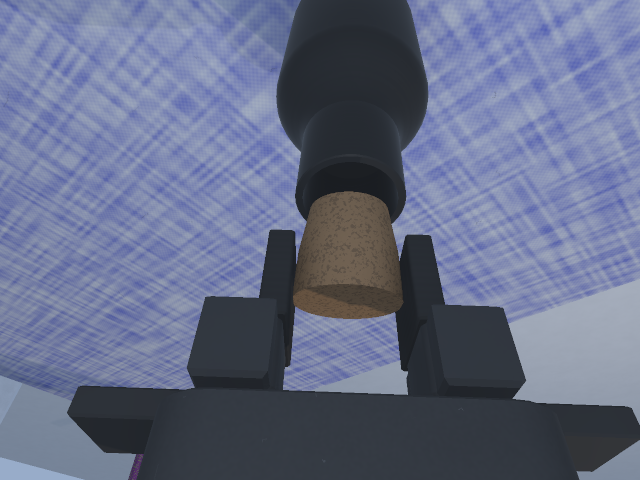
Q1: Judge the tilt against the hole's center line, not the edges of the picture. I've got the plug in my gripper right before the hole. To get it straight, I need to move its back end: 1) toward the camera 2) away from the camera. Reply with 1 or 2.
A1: 1
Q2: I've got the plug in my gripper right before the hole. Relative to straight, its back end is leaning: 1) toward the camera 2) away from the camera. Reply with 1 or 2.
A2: 2
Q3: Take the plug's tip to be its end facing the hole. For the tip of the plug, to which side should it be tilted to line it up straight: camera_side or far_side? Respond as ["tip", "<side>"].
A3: ["tip", "far_side"]
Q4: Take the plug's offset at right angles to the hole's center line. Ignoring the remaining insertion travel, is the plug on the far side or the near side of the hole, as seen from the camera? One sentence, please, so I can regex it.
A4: It is on the far side.
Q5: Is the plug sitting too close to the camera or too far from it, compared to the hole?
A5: Too far
